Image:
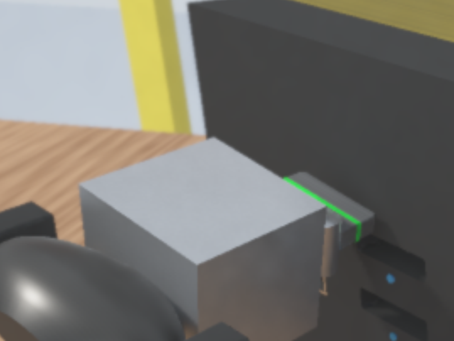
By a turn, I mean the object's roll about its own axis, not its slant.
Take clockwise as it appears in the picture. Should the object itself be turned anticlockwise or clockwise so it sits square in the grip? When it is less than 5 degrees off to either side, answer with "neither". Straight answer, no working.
neither
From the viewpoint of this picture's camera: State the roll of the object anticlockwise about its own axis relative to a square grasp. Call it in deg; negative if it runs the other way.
-3.6
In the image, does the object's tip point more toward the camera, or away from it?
away
